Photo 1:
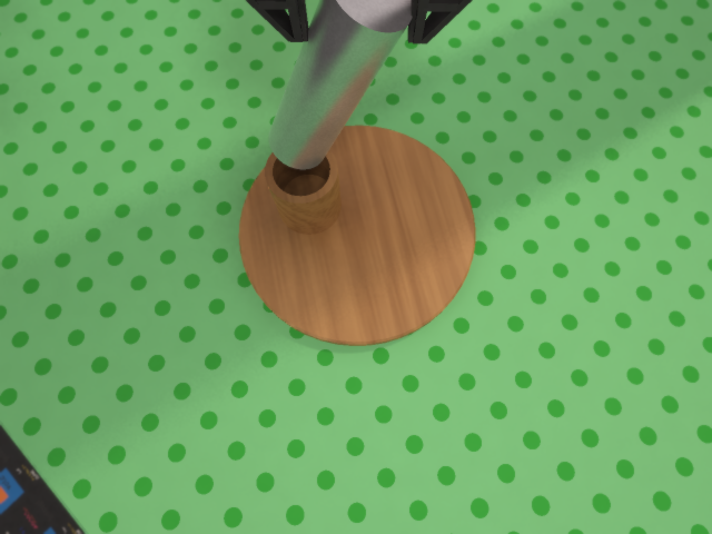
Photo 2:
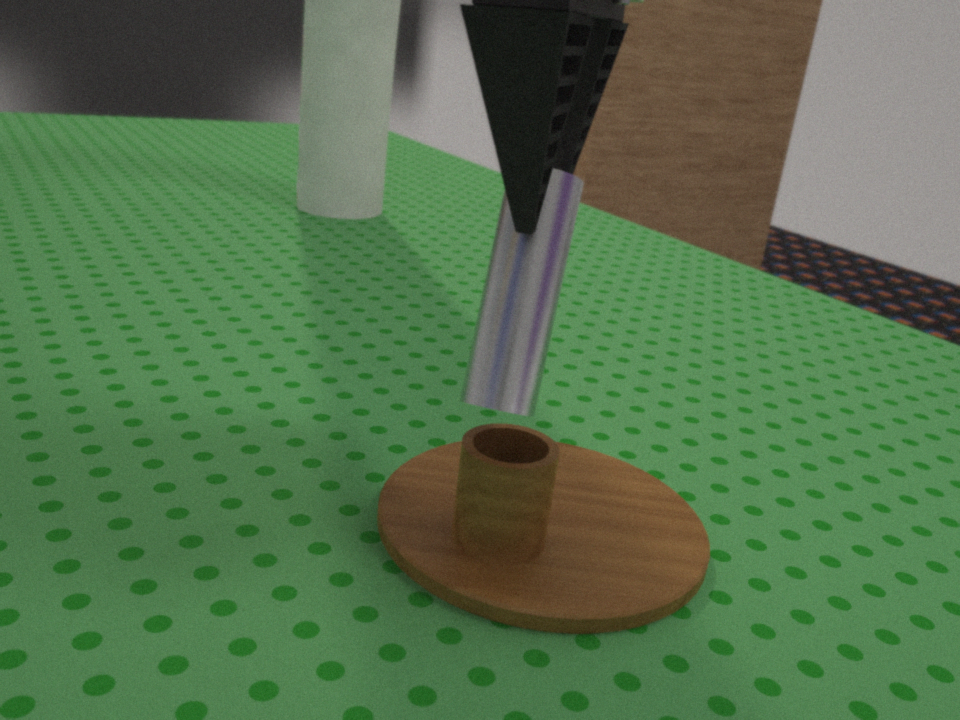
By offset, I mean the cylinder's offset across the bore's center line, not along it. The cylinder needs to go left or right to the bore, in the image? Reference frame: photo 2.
Right

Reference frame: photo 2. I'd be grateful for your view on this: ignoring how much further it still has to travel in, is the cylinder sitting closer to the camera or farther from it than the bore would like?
farther

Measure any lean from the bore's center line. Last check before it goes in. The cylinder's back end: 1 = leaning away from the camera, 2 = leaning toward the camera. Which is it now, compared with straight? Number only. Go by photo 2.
1

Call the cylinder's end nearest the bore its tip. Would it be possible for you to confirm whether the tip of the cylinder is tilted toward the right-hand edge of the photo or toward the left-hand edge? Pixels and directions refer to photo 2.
It is tilted toward the left-hand edge.

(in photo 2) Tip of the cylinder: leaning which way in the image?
Left
